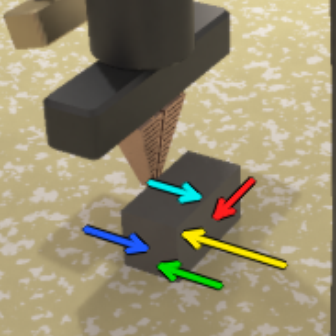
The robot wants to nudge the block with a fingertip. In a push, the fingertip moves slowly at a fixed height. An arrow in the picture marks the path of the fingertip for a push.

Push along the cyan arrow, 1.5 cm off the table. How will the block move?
It slides, and turns clockwise by about 25° (seen from above).
